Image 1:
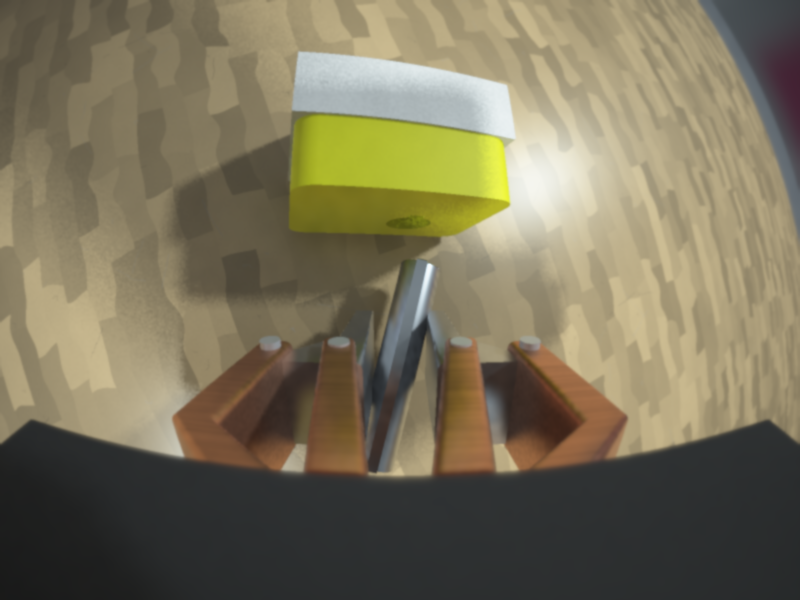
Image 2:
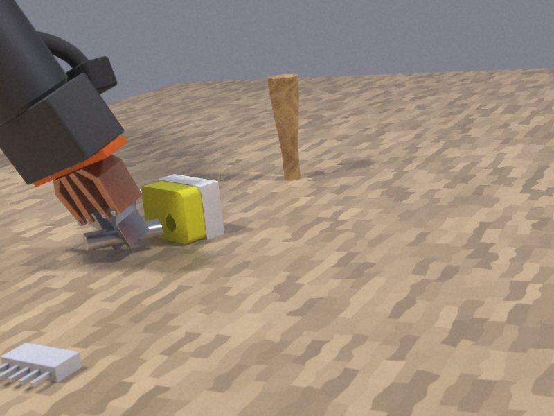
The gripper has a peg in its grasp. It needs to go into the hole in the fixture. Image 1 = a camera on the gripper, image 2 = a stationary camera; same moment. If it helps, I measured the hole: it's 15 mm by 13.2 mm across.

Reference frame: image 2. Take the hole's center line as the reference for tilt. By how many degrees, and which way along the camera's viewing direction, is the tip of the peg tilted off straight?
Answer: 15° toward the camera
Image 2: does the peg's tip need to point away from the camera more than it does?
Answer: yes
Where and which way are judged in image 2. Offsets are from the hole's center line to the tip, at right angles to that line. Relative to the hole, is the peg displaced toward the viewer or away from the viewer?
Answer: Toward the viewer
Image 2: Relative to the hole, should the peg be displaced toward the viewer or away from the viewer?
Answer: Away from the viewer
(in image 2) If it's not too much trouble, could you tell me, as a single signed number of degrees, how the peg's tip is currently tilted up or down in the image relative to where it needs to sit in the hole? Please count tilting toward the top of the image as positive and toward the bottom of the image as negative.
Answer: -7°
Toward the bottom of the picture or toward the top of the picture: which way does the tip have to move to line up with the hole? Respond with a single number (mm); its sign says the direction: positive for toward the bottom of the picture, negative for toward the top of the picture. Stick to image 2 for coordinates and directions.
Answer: -0.8
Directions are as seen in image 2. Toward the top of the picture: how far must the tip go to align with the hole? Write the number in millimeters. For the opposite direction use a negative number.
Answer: 0.8
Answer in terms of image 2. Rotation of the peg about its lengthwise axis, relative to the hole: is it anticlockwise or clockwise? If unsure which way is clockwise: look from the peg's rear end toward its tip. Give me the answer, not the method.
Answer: Anticlockwise
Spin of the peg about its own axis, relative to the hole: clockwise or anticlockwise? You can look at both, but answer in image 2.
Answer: Anticlockwise
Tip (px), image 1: x=421, y=266
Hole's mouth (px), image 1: x=408, y=223
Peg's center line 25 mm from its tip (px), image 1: x=401, y=350
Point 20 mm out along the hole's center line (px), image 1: x=410, y=291
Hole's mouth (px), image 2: x=170, y=223
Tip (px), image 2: x=160, y=228
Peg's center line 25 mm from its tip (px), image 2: x=129, y=234
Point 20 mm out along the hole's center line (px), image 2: x=150, y=230
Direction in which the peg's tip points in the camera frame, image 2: [0.88, -0.18, 0.43]
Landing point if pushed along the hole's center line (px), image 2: x=173, y=224
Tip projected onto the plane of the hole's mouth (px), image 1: x=419, y=223
